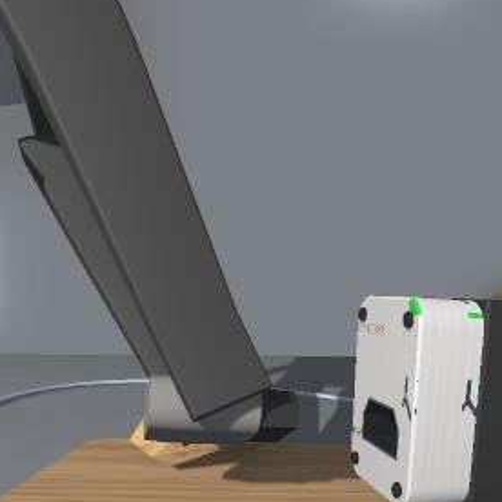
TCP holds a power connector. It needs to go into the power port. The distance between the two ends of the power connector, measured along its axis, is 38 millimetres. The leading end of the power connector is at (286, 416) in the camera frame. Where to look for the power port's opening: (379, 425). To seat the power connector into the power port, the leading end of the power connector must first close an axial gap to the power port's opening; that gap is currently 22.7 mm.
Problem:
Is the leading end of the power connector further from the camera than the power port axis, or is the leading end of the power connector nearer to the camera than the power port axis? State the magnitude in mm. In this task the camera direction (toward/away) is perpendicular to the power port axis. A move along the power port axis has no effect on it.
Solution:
15.0 mm further
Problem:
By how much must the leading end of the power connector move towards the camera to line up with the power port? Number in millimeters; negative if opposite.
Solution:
15.0
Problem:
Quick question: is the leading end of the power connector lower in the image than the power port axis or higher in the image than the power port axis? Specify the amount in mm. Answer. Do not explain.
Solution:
3.2 mm higher
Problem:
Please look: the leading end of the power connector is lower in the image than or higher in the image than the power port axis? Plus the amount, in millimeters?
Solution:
3.2 mm higher
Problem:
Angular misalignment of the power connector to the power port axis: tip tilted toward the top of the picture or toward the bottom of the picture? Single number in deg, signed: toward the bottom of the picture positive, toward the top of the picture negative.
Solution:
4
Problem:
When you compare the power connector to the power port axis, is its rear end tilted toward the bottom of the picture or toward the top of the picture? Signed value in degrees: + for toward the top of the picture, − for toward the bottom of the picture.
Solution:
4
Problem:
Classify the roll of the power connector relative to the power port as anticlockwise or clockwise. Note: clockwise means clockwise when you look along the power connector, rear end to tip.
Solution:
Anticlockwise
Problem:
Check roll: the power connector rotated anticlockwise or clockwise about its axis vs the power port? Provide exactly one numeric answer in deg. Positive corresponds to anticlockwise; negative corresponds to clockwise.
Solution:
24
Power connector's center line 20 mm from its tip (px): (216, 413)
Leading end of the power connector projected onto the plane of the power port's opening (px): (359, 415)
